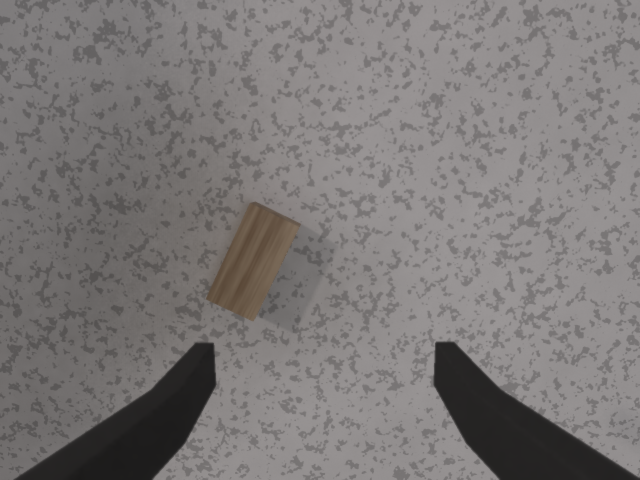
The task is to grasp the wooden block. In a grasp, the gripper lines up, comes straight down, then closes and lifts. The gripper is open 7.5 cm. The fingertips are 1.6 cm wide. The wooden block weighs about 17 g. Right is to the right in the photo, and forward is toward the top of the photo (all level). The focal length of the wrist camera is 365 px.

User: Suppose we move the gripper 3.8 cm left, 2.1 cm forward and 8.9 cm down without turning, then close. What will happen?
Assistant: It's held firmly, and lifts cleanly.
